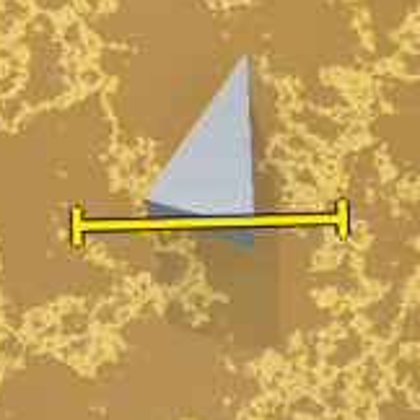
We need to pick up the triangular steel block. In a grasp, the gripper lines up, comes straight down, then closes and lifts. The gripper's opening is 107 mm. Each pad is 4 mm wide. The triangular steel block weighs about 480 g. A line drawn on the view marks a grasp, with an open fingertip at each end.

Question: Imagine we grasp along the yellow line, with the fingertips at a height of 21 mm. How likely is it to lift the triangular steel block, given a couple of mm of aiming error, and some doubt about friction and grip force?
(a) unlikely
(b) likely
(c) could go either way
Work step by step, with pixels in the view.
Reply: Open fingertips: (76, 226) and (342, 218)
Way in: clear.
The fingers overlap it by 18 mm from their tips.
They meet a corner or a slope.
That's too steep for friction to hold.
Answer: a
